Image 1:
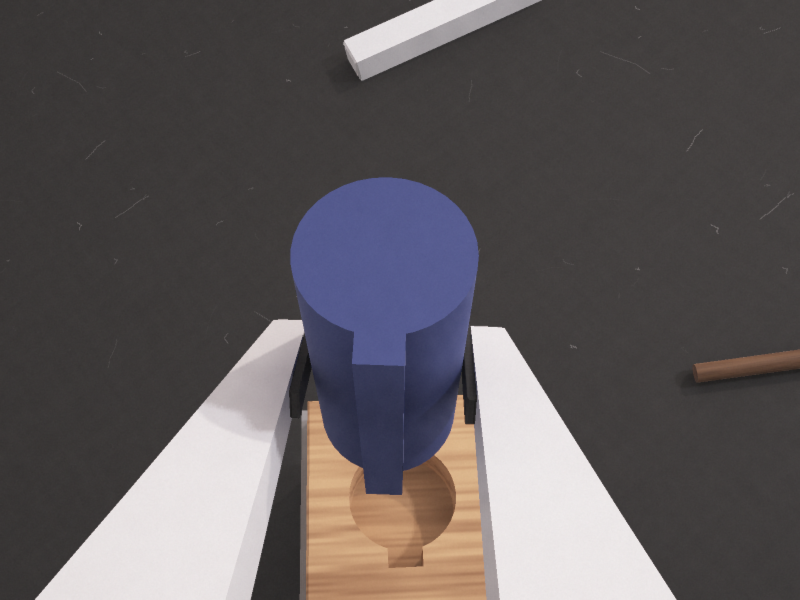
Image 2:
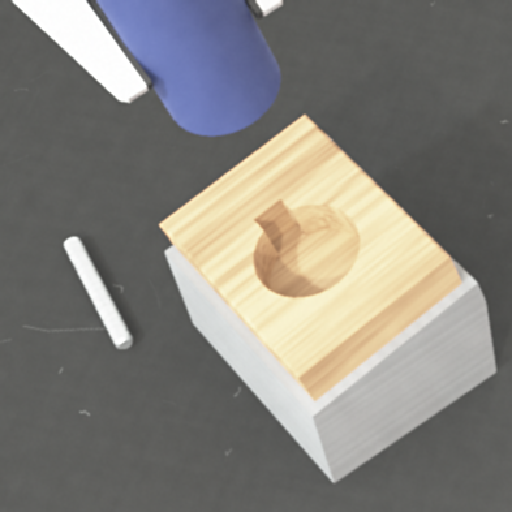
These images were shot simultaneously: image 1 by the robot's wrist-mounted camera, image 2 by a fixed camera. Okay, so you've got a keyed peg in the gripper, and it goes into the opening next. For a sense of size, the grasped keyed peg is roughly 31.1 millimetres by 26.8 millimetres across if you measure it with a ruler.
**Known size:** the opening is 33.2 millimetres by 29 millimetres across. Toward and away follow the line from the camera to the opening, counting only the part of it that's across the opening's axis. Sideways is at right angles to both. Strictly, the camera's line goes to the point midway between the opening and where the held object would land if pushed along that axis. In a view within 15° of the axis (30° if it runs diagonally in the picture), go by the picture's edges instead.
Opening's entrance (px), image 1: [402, 495]
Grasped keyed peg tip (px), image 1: [388, 408]
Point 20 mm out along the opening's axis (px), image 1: [402, 472]
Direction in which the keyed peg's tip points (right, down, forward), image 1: [0.00, 0.50, 0.87]
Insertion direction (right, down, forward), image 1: [0.00, 0.50, 0.87]
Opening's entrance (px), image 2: [306, 250]
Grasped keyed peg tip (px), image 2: [224, 88]
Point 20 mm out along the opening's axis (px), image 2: [280, 208]
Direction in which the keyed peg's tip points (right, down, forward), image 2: [0.14, 0.47, 0.87]
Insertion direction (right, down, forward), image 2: [0.13, 0.47, 0.87]
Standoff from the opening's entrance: 6.48 cm
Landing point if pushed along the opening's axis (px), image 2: [313, 239]
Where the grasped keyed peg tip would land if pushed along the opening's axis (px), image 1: [390, 501]
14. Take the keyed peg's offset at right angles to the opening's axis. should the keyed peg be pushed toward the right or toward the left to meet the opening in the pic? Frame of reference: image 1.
toward the right
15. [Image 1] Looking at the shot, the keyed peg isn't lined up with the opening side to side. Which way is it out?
Left
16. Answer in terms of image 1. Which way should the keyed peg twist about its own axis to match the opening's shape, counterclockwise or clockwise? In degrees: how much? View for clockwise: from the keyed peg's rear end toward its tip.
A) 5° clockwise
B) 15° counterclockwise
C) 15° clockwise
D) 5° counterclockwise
D
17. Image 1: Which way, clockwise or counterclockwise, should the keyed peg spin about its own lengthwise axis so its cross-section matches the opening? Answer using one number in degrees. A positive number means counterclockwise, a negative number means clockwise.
5
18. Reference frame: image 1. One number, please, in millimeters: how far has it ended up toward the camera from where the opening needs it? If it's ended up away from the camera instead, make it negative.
+1.4 mm
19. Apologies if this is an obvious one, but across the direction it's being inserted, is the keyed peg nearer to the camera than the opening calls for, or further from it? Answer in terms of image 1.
nearer
